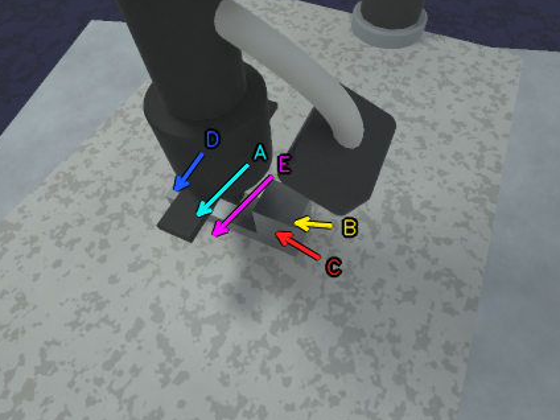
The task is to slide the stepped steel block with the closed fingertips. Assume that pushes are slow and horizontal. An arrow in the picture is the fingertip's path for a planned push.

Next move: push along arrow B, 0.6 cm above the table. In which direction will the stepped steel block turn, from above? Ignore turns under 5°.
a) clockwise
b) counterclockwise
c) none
c

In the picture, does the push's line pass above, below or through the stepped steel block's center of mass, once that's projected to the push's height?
Through it

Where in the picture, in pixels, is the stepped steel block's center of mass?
(254, 212)

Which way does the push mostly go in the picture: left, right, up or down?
left

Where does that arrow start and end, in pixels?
From (330, 225) to (296, 222)
